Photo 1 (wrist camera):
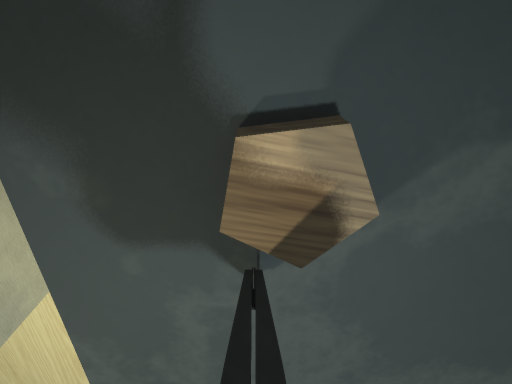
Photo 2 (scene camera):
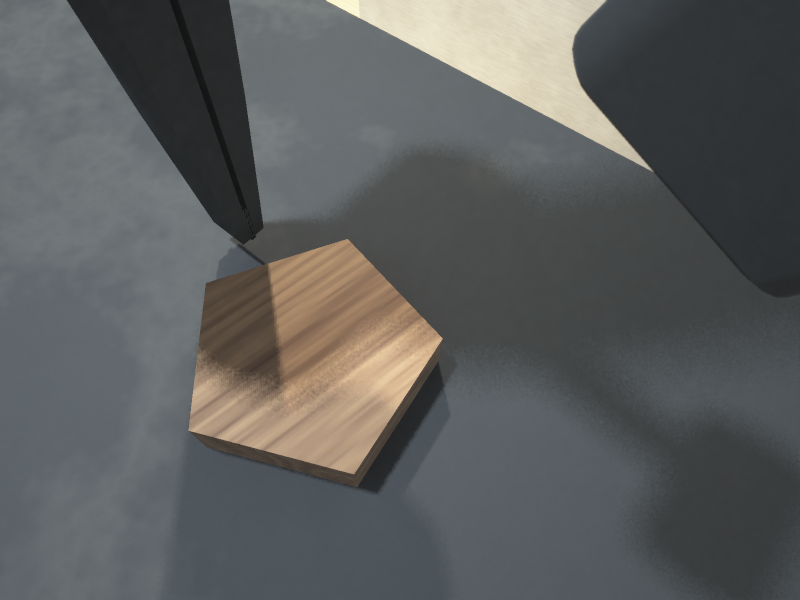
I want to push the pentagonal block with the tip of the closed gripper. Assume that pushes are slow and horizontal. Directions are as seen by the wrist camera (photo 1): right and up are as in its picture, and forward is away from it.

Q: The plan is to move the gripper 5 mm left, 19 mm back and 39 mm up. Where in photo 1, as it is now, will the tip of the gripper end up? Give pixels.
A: [244, 215]

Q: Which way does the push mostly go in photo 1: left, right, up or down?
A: up

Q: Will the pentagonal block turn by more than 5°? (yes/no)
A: yes
